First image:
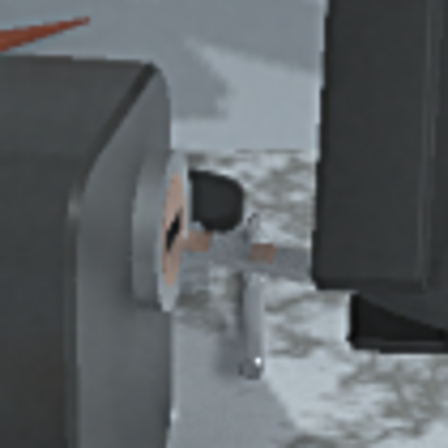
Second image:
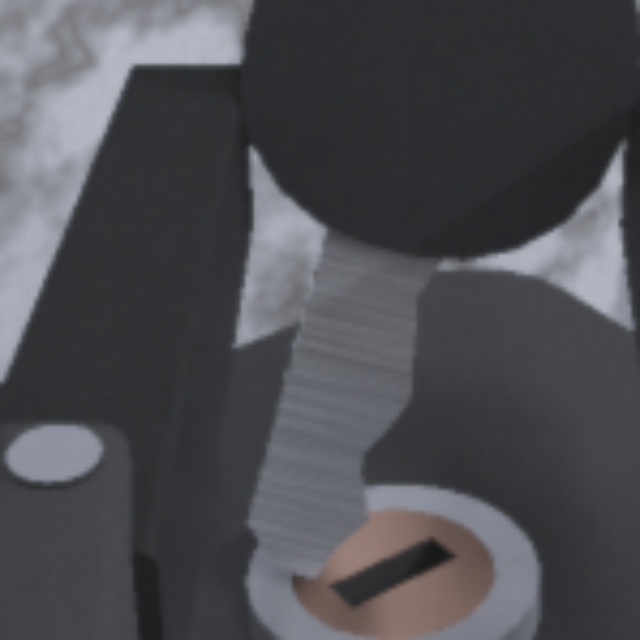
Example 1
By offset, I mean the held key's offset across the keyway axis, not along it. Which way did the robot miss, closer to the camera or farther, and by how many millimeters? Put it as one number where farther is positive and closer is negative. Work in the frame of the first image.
+6.7 mm
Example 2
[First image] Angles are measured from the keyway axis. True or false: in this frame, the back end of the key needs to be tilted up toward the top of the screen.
True
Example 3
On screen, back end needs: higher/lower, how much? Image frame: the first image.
Higher, 7°
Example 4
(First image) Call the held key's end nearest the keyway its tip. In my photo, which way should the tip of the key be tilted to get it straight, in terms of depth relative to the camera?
Toward the camera
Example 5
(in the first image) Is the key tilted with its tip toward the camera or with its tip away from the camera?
It's tilted 19° with its tip away from the camera.
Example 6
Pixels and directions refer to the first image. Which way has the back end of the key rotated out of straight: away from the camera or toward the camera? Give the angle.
Toward the camera, 19°
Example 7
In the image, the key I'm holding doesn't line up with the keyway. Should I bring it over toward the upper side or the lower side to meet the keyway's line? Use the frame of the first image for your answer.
upper
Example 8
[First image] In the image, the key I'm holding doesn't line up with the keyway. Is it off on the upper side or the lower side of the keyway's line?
lower
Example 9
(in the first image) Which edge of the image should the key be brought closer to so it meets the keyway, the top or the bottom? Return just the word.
top
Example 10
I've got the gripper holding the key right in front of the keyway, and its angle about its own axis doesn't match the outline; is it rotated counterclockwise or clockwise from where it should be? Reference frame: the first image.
It's rotated 37° clockwise from where it should be.
